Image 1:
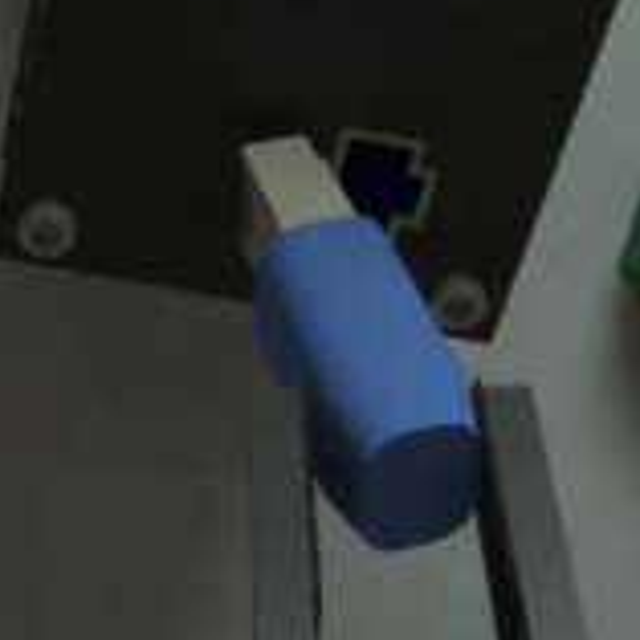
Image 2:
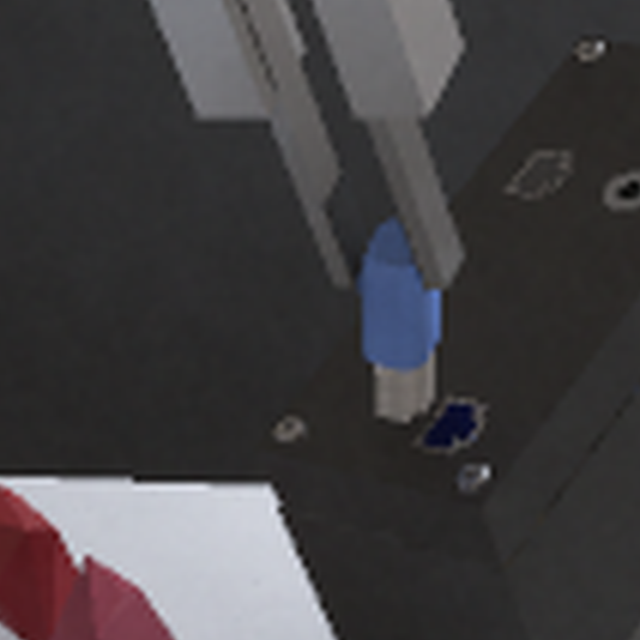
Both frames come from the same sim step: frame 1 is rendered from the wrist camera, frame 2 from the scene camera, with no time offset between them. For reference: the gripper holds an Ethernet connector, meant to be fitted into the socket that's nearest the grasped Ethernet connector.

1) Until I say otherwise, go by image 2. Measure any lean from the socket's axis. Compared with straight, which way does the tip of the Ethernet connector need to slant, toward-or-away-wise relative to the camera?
Toward the camera
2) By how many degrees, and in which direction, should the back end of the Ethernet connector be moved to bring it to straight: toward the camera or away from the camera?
7°, away from the camera
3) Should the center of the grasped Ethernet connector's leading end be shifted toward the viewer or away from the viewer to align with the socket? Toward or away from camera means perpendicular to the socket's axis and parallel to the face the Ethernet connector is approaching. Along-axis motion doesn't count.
toward
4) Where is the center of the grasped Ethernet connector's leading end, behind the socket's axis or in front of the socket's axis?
behind
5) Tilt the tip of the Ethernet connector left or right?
Right
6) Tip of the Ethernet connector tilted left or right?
Left
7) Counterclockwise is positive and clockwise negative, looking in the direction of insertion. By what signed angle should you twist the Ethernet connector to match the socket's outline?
-13°
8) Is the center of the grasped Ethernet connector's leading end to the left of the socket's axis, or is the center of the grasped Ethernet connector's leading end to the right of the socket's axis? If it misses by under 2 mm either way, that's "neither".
left
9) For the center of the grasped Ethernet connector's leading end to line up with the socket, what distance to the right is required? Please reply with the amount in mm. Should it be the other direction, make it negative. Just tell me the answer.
6.6
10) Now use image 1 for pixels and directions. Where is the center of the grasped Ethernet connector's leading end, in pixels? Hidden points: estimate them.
[272, 188]
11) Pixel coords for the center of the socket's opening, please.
[367, 188]
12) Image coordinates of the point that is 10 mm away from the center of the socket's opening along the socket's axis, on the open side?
[376, 255]
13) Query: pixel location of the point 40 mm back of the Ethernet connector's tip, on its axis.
[420, 487]
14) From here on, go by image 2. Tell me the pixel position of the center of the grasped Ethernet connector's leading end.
[403, 399]
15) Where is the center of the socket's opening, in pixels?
[450, 425]
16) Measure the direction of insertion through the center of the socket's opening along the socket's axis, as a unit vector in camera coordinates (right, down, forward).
[0.29, 0.59, 0.76]
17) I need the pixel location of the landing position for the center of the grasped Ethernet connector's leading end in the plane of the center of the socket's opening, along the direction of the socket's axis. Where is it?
[408, 412]
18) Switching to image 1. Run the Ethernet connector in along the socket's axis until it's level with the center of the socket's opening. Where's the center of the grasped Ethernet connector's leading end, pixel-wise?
[271, 165]
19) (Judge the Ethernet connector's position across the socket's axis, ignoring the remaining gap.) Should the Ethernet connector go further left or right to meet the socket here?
right
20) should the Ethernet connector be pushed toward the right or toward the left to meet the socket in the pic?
toward the right
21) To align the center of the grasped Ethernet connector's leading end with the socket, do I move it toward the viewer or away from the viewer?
away
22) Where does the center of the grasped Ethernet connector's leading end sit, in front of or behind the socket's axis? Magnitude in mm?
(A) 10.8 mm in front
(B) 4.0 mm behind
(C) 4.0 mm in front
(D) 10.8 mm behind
C
